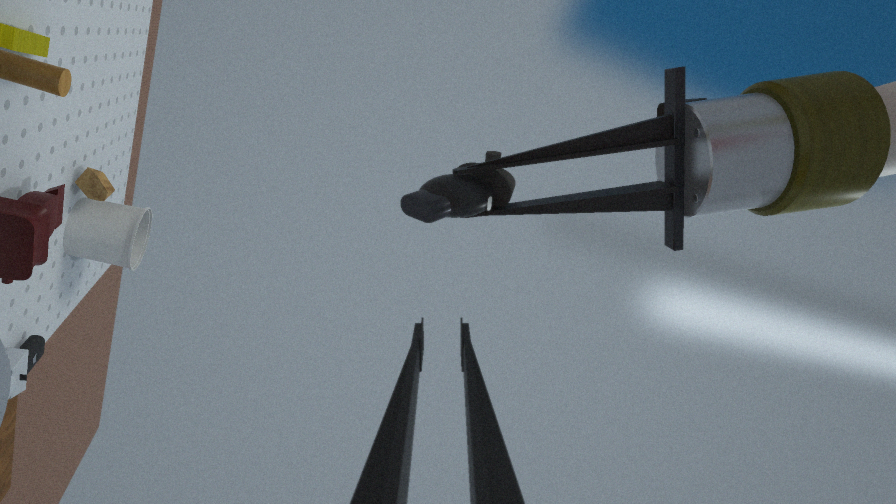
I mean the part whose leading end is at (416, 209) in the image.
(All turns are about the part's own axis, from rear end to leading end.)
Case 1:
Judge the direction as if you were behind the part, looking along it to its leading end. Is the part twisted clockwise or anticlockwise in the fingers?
anticlockwise
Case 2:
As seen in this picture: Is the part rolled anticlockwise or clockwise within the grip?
clockwise
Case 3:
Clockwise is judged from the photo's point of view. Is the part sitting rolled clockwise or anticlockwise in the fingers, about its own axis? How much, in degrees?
14 degrees clockwise
